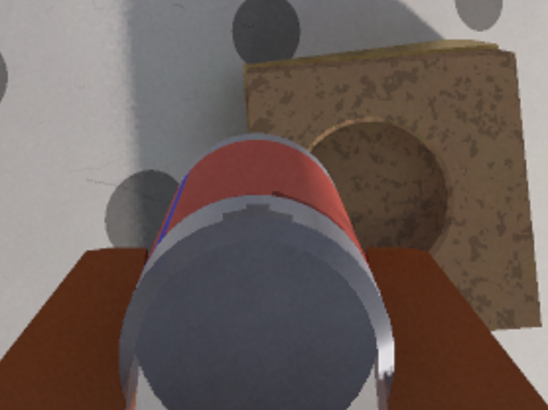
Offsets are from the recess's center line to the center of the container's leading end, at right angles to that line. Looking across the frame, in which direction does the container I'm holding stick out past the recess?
To the left.
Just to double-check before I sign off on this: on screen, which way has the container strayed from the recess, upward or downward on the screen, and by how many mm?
Upward, 7.9 mm
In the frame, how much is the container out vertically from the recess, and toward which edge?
7.9 mm, toward the top edge
